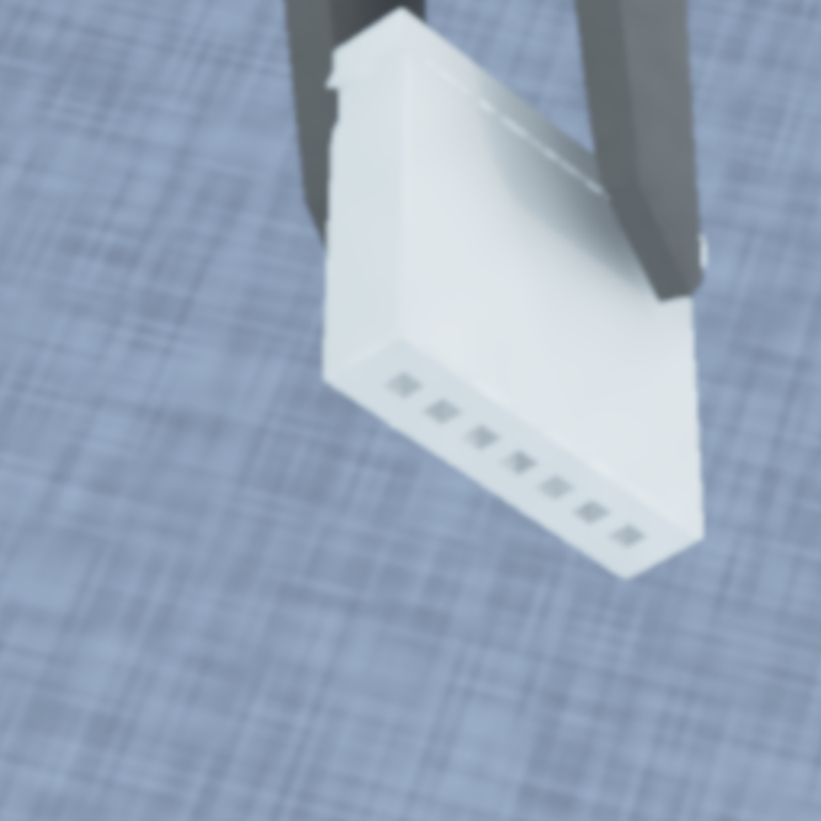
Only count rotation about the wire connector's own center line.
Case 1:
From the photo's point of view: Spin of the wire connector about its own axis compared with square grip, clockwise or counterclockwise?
Counterclockwise
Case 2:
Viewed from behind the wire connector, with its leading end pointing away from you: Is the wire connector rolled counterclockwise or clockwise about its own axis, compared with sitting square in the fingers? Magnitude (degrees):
Clockwise, 26°
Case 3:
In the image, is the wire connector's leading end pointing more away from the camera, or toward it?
Toward
